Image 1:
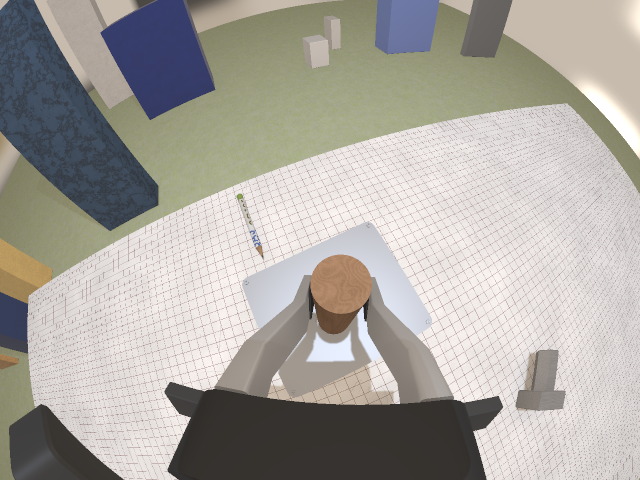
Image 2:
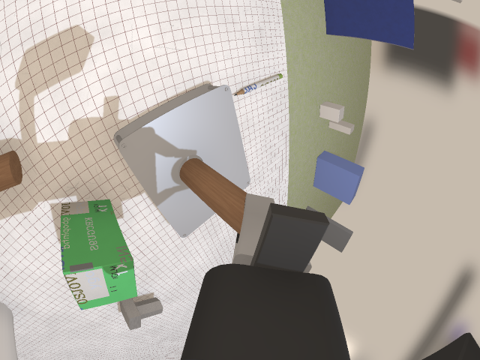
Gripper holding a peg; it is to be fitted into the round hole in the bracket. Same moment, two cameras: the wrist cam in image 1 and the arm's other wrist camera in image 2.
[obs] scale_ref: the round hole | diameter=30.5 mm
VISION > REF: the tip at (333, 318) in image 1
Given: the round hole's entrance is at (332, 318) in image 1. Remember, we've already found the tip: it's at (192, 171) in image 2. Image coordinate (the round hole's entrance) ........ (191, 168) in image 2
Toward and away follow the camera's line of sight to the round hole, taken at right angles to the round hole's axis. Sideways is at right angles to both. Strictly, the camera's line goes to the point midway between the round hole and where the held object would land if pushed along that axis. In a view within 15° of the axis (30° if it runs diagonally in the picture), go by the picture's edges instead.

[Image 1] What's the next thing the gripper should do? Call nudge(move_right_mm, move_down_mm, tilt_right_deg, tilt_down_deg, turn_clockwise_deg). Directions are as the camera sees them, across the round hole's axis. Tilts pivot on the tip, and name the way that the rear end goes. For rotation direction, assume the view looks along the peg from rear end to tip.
nudge(-1.8, -0.7, -2, 0, 0)
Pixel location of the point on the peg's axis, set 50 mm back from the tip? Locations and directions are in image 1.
(336, 308)
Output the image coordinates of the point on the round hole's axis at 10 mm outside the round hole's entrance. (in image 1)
(331, 316)
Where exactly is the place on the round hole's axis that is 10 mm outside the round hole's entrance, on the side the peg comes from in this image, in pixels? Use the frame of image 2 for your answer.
(196, 172)
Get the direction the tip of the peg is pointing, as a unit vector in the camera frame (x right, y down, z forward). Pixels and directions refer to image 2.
[-0.67, -0.44, 0.60]
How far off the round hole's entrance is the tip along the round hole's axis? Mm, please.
2 mm
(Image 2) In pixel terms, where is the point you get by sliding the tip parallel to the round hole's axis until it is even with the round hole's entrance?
(190, 170)
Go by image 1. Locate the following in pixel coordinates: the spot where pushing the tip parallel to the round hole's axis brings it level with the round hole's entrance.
(334, 318)
